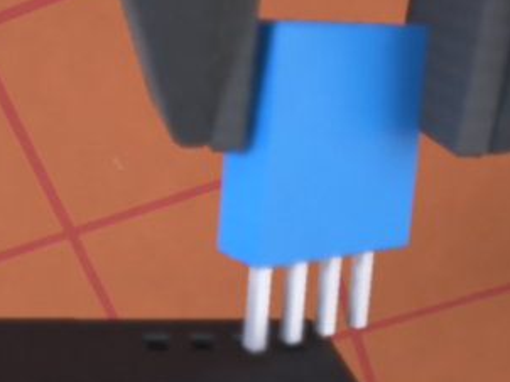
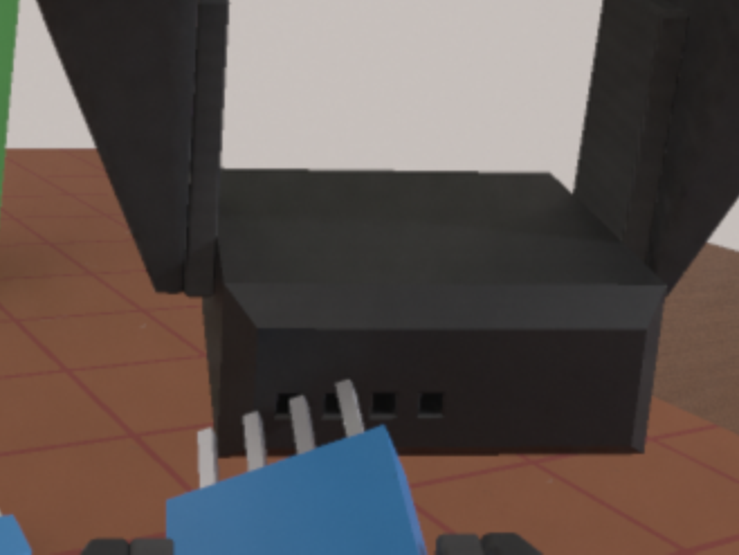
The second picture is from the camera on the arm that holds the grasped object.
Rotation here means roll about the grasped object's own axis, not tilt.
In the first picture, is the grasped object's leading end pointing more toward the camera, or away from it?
away
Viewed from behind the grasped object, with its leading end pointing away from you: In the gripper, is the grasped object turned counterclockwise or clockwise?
counterclockwise
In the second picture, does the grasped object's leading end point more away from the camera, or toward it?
away
